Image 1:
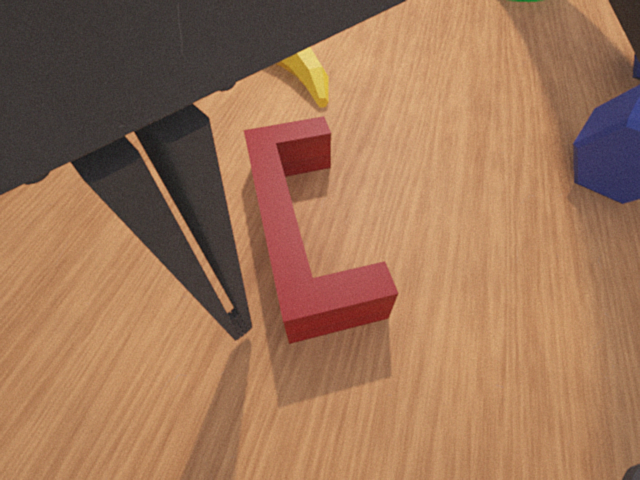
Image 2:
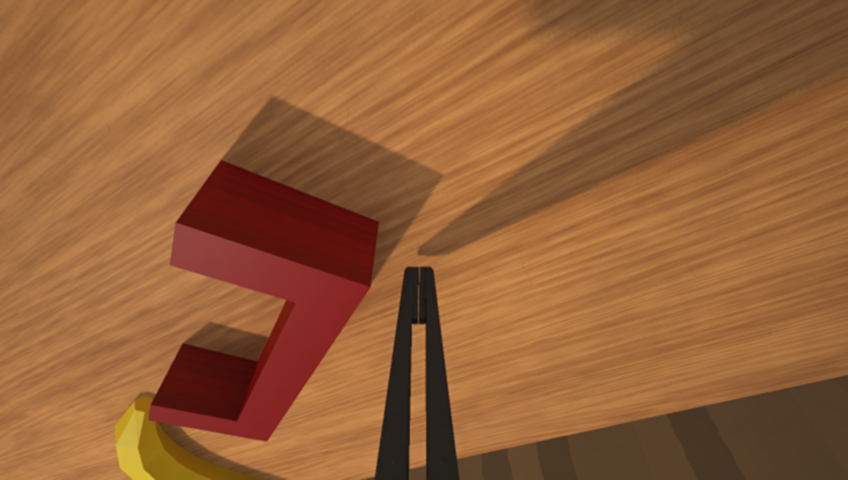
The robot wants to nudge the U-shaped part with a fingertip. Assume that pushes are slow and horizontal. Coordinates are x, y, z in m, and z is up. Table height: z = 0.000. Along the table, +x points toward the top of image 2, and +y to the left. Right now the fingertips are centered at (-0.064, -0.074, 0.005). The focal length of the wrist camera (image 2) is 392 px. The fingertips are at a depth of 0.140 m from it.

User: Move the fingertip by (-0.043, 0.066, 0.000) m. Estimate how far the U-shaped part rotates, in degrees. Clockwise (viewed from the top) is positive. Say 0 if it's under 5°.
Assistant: 0

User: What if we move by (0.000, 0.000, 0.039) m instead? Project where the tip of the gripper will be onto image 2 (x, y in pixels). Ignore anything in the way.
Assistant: (418, 370)

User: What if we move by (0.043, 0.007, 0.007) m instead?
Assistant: (392, 178)

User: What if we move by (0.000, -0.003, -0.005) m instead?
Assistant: (428, 259)

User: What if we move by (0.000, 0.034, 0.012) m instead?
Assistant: (316, 295)
